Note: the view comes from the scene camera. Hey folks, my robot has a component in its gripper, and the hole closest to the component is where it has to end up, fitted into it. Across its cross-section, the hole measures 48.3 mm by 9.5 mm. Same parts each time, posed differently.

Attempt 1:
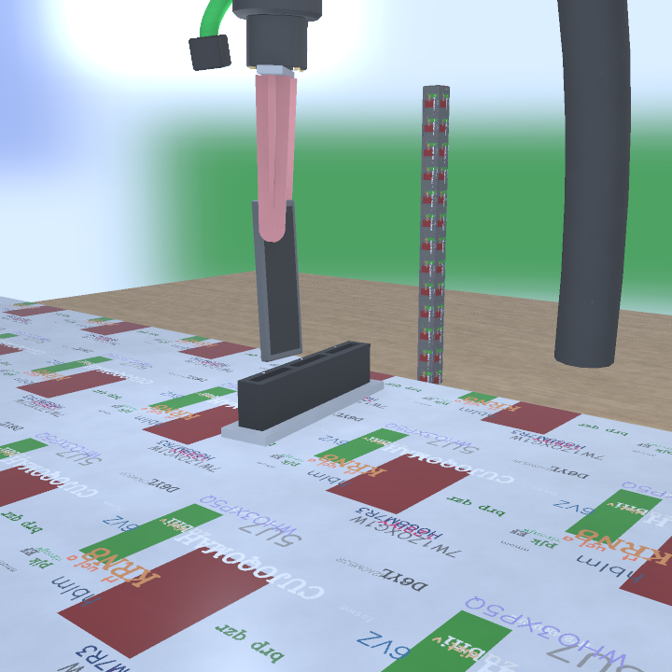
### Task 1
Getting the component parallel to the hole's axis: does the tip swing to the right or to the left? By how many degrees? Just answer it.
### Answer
2° left

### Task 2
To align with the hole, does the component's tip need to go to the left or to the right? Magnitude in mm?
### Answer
9 mm left

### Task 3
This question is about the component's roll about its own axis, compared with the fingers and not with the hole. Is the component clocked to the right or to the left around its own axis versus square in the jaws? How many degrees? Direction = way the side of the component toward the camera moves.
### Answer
31° left

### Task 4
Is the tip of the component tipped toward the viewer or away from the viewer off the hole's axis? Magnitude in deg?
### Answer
5° toward

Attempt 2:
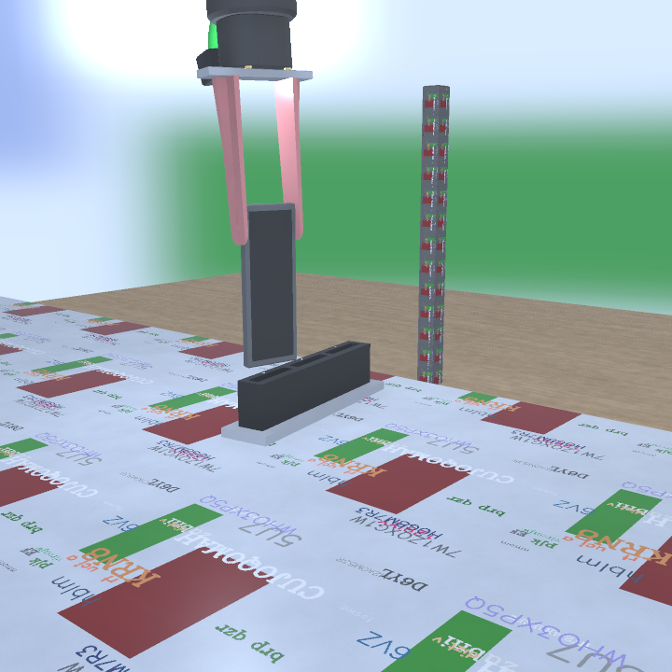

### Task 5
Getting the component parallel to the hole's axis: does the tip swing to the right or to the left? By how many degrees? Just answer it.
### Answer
0°

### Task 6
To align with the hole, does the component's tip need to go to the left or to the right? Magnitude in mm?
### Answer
0 mm

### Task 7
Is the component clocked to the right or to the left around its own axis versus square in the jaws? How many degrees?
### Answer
0°

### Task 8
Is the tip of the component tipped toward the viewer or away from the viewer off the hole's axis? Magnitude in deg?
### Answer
0°

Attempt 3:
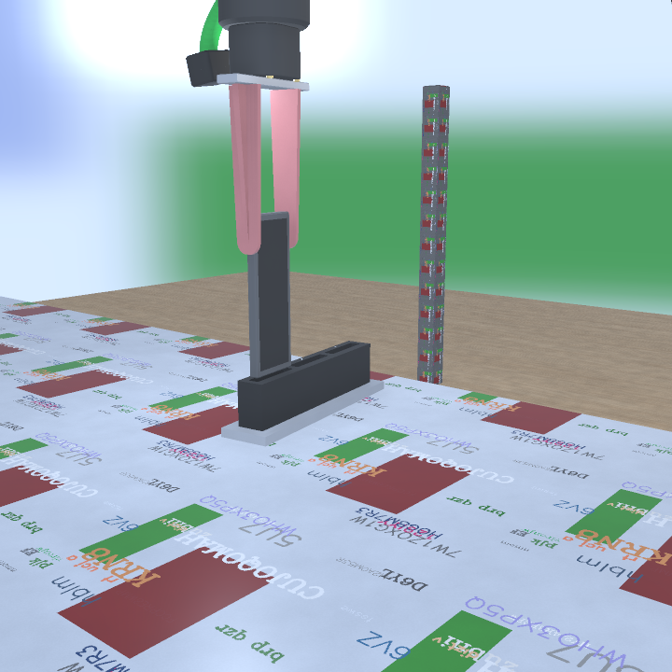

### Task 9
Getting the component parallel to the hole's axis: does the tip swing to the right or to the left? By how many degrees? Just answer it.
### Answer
0°

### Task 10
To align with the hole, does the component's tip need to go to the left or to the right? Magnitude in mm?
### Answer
0 mm

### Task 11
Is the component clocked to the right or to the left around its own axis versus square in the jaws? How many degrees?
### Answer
0°

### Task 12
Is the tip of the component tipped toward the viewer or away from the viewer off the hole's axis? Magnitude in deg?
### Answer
0°

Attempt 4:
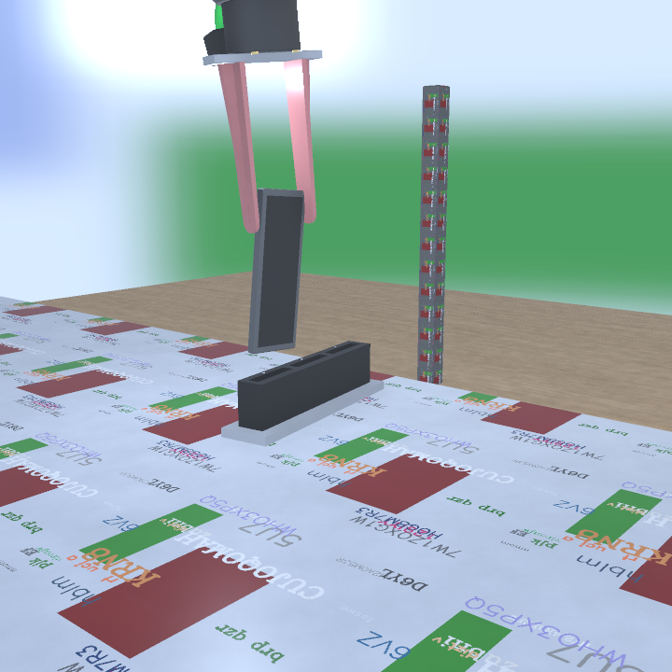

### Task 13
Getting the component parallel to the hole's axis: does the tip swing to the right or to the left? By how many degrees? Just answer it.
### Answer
5° right

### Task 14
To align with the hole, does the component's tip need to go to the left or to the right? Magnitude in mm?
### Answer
1 mm left

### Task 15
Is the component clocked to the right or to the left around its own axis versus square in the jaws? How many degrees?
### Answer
14° right

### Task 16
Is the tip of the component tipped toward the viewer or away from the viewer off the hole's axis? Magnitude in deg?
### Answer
1° toward

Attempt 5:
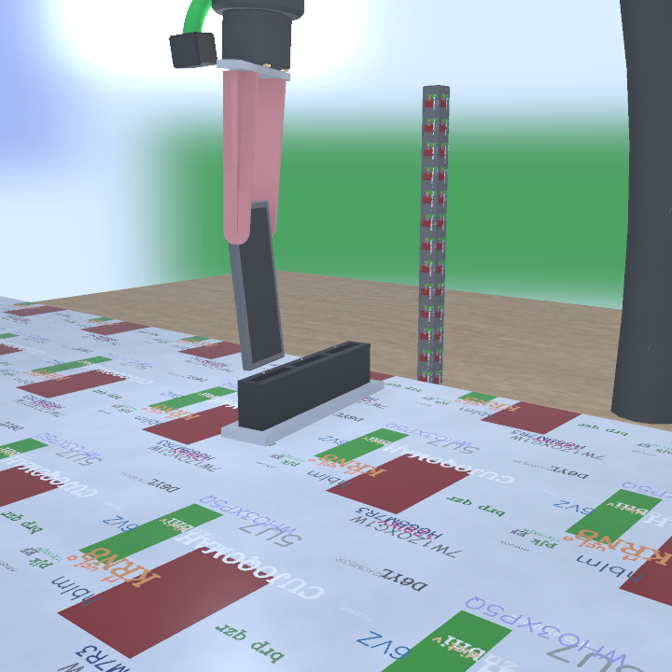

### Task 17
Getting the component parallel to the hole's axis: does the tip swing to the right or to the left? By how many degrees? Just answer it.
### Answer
5° left

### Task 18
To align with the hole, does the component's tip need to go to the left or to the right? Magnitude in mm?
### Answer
5 mm right

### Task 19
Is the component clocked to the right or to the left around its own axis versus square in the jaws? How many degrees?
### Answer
13° left

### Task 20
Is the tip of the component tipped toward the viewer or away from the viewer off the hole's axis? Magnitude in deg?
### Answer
1° toward

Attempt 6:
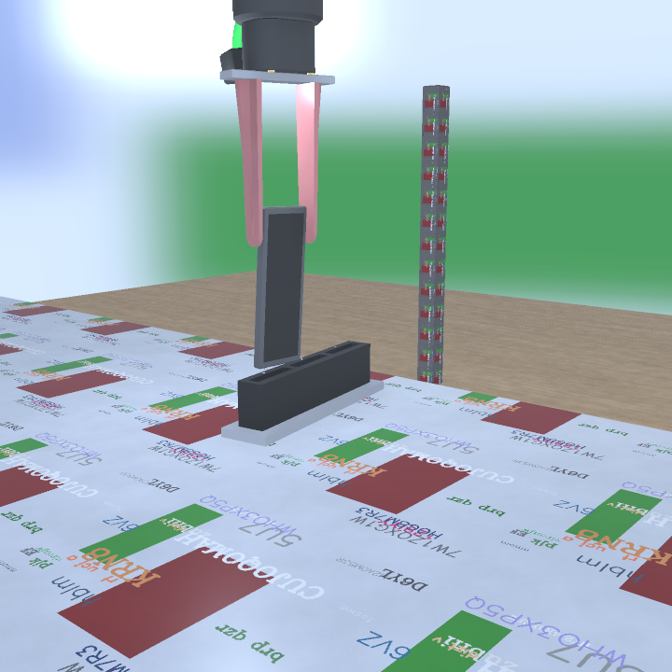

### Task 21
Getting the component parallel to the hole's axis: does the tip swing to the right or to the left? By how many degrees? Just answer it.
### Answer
3° right

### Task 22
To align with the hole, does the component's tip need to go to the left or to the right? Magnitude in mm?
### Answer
5 mm left

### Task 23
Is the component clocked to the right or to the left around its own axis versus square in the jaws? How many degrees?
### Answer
13° right

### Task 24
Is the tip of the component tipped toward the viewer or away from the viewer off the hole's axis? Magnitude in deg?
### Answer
1° away
